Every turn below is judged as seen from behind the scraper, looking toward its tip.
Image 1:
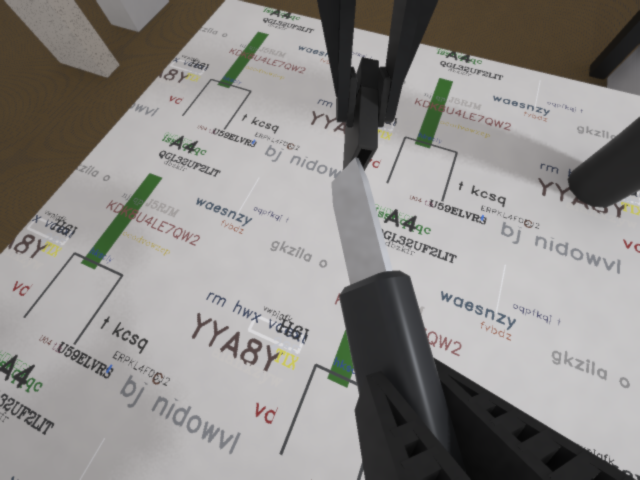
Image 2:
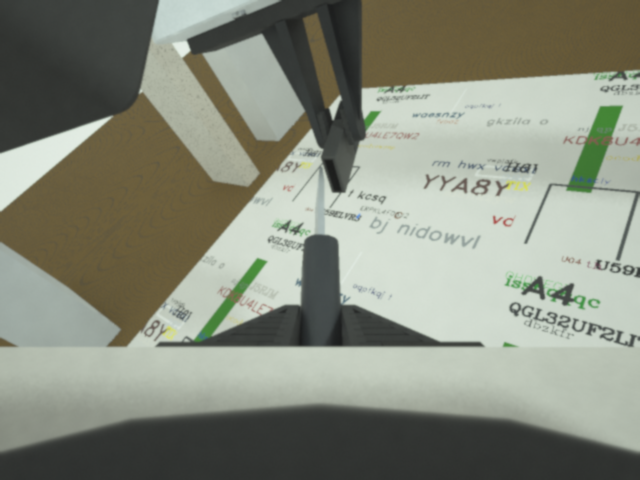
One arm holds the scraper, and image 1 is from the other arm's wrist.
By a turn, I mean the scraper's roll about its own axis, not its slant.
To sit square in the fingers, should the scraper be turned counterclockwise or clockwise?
counterclockwise
